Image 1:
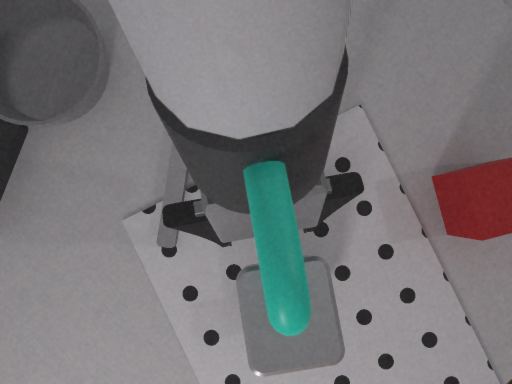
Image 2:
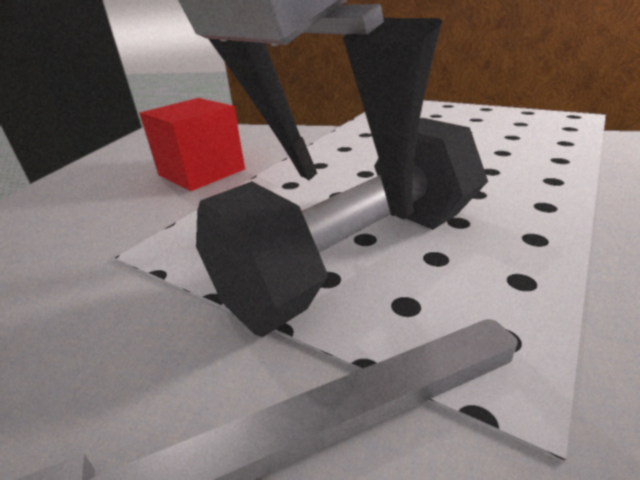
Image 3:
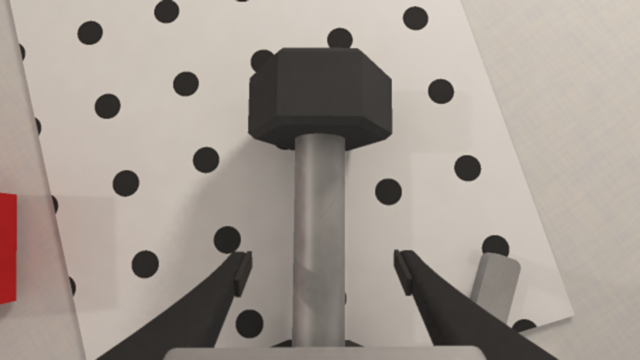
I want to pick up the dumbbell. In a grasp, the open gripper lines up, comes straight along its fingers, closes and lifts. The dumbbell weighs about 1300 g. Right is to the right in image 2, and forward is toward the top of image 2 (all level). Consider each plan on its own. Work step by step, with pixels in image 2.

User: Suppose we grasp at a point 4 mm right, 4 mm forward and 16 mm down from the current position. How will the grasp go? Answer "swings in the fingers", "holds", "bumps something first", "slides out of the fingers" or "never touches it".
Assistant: Open fingertips: [322, 198] and [401, 233]
Their height above the table: 27 mm
Way in: clear.
The fingers overlap it by 17 mm from their tips.
Width at the pads: 23 mm
Once gripped, the pads press on it head-on.
Weight: about 1300 g
Center of mass: [355, 209]
The pads can hold that.
Answer: holds

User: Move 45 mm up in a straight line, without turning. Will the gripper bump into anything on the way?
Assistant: Path of the gripper's tip: [350, 192] to [348, 107]
Height above the table: 43 mm to 88 mm
Nothing is in the way.
Answer: No

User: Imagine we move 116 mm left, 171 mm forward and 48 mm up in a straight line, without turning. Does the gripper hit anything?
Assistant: Path of the gripper's tip: [350, 192] to [200, 59]
Height above the table: 43 mm to 91 mm
Nothing is in the way.
Answer: No

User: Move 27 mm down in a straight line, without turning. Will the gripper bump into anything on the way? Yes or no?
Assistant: Path of the gripper's tip: [350, 192] to [351, 234]
Height above the table: 43 mm to 16 mm
Nothing is in the way.
Answer: No
